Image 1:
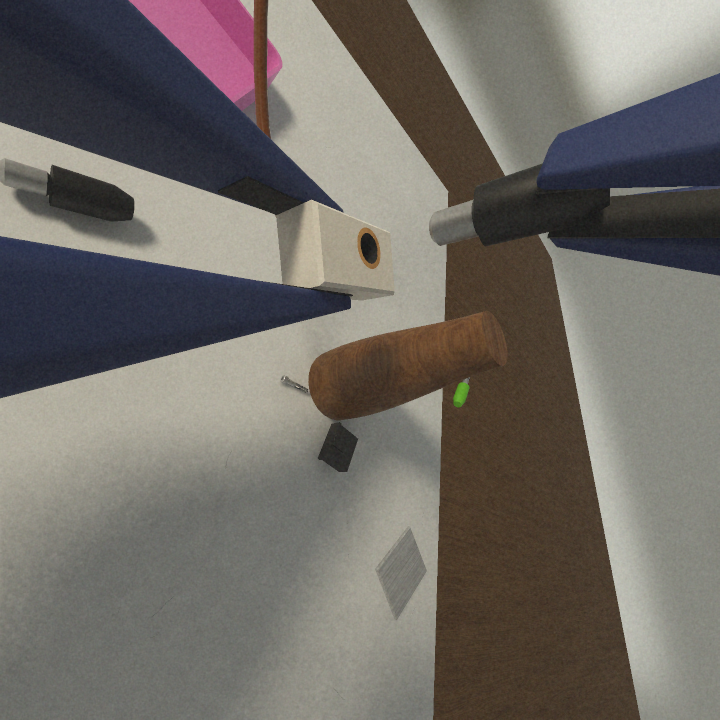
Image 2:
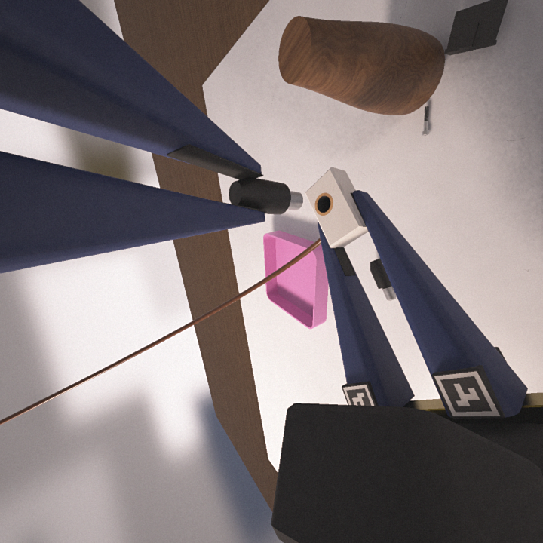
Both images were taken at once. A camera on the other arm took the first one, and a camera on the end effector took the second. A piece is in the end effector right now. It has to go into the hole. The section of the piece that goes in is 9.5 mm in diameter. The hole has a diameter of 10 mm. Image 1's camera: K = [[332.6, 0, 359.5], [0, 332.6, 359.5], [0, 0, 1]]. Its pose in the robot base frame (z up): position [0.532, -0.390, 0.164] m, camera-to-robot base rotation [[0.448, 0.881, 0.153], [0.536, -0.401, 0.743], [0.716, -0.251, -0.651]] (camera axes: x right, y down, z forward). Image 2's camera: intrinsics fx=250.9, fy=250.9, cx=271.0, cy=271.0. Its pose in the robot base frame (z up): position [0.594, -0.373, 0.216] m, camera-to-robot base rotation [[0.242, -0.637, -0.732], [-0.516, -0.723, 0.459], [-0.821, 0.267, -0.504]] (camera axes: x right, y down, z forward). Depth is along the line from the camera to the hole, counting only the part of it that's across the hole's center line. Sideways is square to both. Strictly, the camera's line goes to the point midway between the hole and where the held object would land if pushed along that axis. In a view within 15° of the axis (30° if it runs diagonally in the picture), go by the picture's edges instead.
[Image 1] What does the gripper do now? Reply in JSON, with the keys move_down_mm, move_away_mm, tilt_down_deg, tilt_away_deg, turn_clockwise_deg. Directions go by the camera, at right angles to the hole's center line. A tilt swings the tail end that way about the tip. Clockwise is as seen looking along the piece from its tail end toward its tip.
{"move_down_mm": 0.0, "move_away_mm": 0.0, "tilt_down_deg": 0, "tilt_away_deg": 0, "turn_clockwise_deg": 0}
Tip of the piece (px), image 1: (433, 230)
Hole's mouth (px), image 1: (369, 248)
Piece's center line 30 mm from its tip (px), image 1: (551, 197)
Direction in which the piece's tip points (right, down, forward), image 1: [-0.80, 0.03, 0.60]
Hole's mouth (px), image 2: (323, 204)
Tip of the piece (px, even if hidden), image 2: (298, 201)
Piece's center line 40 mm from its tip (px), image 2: (236, 193)
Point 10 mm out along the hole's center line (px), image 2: (313, 203)
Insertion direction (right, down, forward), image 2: [0.74, -0.11, 0.67]
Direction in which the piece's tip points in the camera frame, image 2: [0.74, -0.11, 0.67]
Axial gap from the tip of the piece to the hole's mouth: 22.9 mm
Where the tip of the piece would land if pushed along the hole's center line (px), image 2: (323, 204)
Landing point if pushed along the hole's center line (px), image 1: (369, 248)
